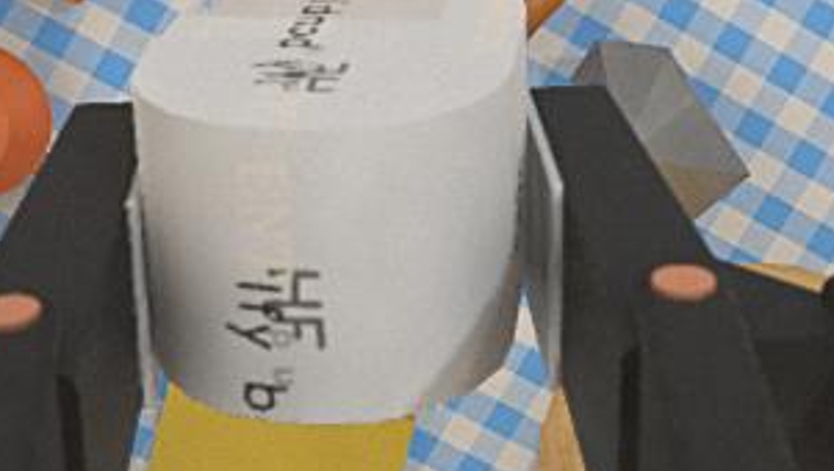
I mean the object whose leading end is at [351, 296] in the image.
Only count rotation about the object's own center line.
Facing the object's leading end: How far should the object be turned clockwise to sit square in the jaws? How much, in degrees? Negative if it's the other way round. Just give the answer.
11.0
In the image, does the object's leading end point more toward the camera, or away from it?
Away
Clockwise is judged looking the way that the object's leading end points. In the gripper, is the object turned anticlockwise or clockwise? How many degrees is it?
11.0° clockwise
